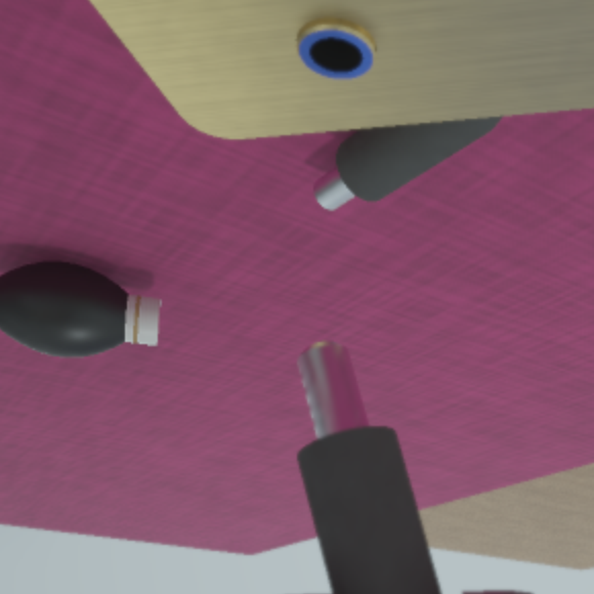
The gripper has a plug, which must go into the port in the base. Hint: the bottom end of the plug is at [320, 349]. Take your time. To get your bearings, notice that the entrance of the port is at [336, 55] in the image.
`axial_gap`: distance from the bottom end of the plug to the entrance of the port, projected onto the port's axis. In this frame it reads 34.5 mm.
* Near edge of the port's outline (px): [337, 37]
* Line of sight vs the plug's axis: 66.6°
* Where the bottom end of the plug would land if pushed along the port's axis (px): [336, 62]

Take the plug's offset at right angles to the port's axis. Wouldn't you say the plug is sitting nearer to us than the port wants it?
No

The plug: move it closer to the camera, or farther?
Closer
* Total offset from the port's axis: 1.3 mm
